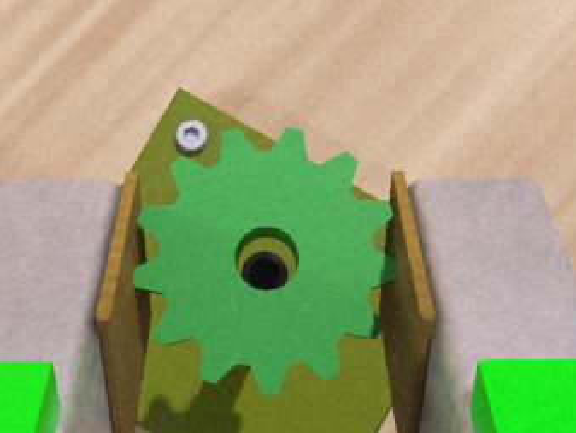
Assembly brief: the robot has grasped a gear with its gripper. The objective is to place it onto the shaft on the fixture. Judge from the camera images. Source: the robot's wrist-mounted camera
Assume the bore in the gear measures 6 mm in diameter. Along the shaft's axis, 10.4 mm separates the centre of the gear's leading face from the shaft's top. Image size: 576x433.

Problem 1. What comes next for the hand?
It's lined up and straight, so slide it straight on.

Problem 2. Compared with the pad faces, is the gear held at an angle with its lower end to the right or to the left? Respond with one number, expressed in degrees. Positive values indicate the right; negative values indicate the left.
0

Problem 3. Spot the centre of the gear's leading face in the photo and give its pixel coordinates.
(266,266)

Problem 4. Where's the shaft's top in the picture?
(264,273)

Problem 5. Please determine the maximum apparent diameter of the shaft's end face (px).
32

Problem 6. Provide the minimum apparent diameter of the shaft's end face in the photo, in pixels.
32

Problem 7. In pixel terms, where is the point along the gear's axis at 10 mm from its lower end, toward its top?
(266,258)

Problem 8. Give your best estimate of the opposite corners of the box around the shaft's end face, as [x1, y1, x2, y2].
[248, 257, 280, 289]

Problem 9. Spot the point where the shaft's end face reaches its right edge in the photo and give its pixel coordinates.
(280,273)

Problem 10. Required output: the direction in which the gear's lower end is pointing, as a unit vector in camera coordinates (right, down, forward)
[0.00, 0.08, 1.00]

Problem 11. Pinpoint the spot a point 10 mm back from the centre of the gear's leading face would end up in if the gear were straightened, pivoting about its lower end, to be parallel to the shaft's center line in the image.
(266,258)

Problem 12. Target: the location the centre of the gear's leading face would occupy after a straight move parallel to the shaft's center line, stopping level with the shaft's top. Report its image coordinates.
(266,272)

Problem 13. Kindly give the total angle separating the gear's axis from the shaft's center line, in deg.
0
